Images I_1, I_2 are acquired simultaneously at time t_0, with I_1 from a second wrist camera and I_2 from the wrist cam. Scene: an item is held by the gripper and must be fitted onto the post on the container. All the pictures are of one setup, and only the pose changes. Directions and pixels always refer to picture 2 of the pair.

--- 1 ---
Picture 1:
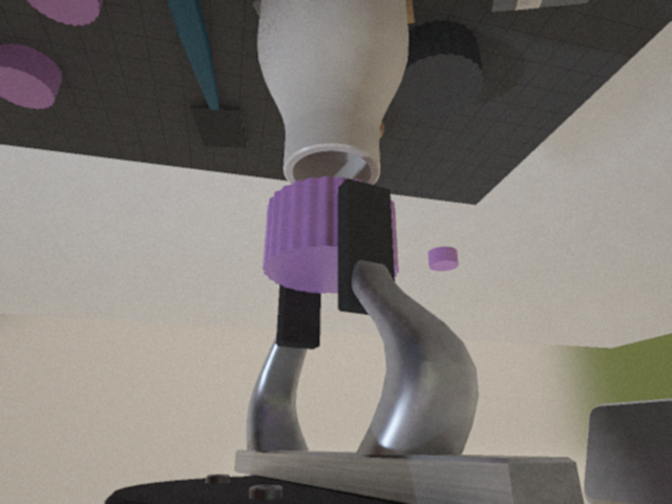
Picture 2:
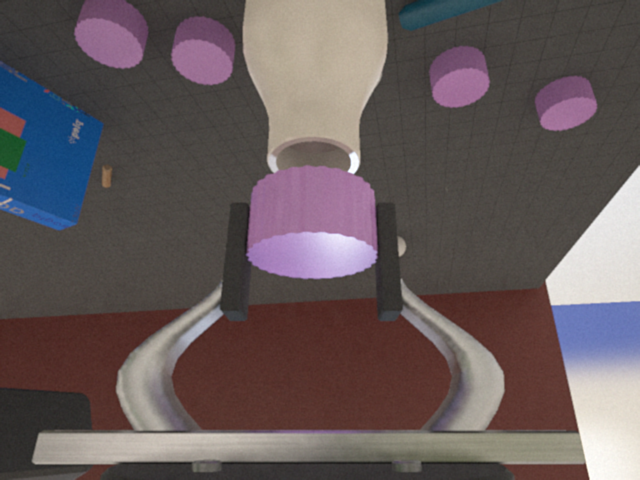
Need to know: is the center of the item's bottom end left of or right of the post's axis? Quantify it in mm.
0.0 mm

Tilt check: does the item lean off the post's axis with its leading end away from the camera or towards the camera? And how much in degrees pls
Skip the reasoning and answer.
0°

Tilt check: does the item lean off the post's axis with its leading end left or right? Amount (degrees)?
0°

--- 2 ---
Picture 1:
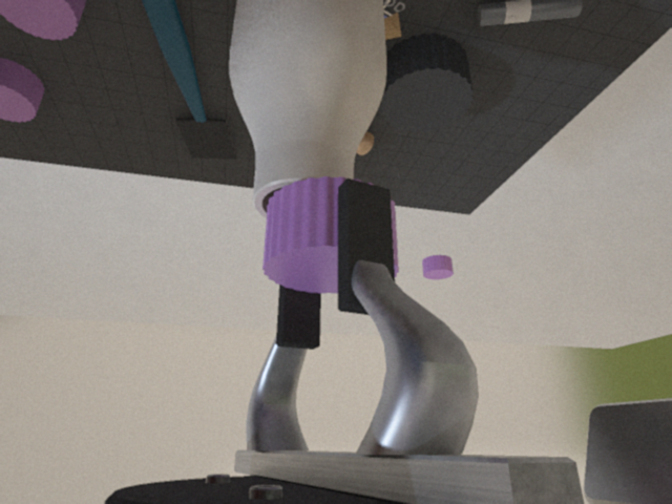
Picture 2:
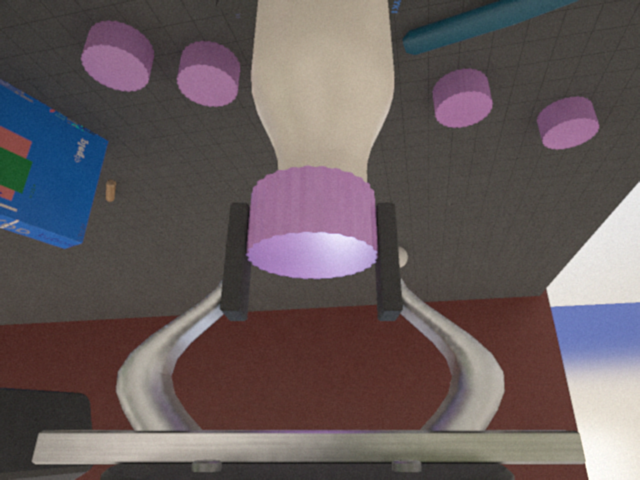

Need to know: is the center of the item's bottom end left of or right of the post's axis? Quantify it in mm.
2.5 mm left

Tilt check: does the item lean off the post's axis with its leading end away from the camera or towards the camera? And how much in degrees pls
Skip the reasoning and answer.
0°

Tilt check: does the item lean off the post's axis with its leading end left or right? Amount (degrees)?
0°

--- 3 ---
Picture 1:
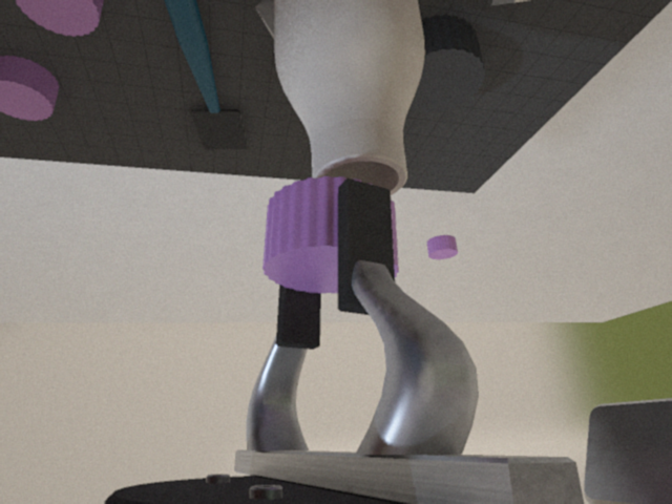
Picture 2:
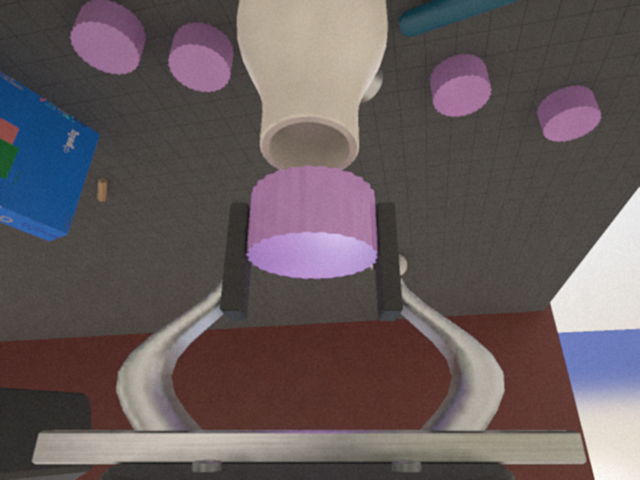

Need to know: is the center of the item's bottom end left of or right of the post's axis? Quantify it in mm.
1.3 mm right

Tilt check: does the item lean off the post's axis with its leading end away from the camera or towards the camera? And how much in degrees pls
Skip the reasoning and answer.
3° towards

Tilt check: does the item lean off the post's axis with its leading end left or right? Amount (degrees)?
0°

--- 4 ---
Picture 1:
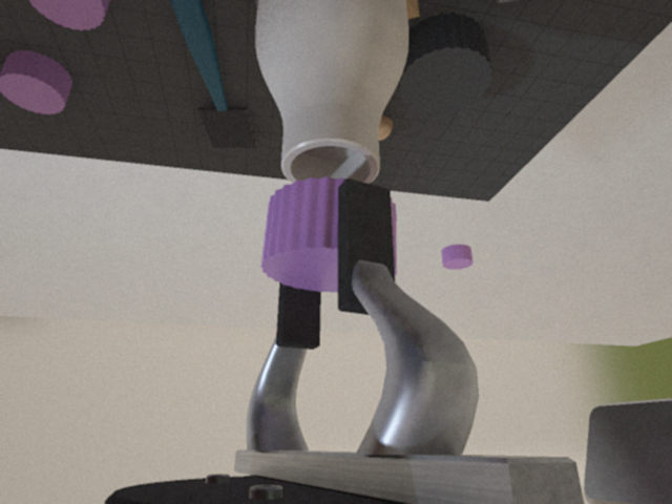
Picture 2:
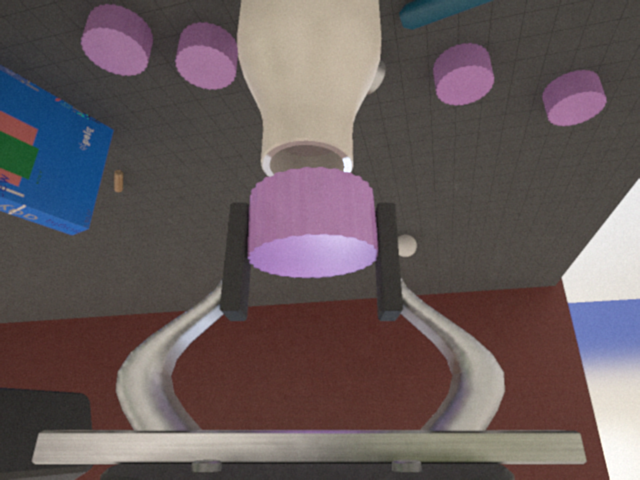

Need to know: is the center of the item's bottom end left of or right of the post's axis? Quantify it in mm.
1.4 mm right

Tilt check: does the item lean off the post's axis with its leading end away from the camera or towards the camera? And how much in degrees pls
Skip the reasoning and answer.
1° towards

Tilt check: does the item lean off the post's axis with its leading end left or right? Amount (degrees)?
2° left

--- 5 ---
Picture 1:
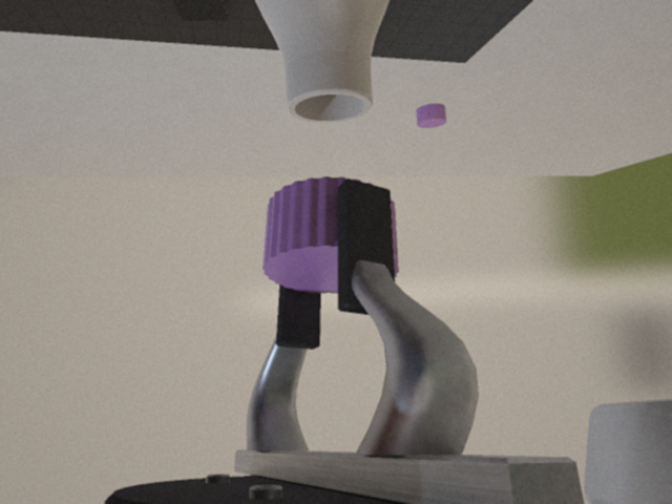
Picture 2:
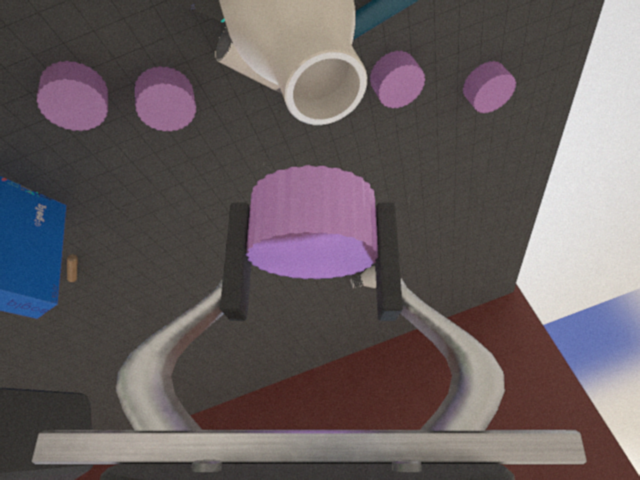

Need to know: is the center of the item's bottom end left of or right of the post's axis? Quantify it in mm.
15.3 mm left

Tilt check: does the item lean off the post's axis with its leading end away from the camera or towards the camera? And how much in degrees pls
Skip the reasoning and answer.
7° towards

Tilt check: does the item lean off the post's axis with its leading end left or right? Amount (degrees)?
19° right
